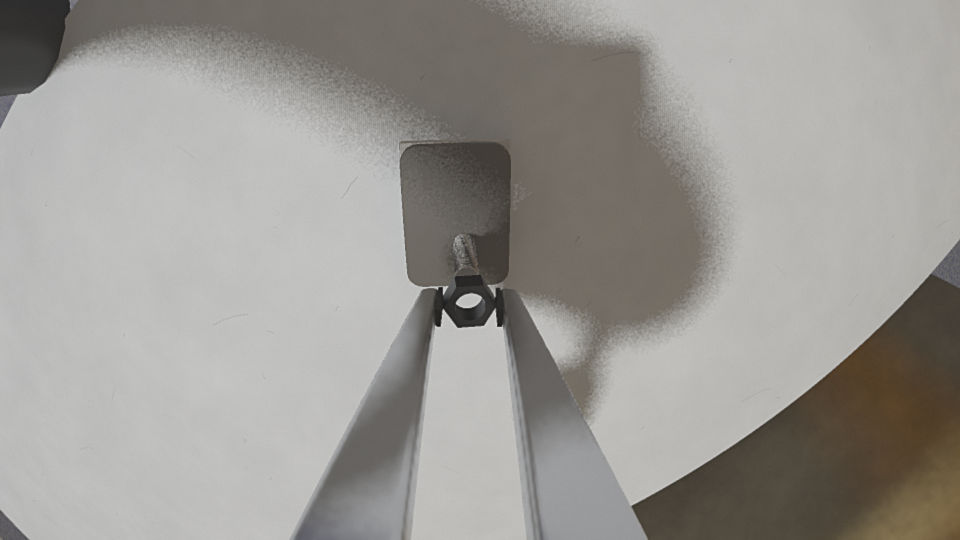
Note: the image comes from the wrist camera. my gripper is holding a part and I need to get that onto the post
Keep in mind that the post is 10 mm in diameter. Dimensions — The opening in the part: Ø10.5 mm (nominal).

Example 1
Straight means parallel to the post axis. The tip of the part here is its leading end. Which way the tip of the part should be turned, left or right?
It should be turned to the right.

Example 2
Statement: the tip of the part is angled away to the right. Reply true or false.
false

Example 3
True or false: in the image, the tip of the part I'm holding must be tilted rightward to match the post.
True
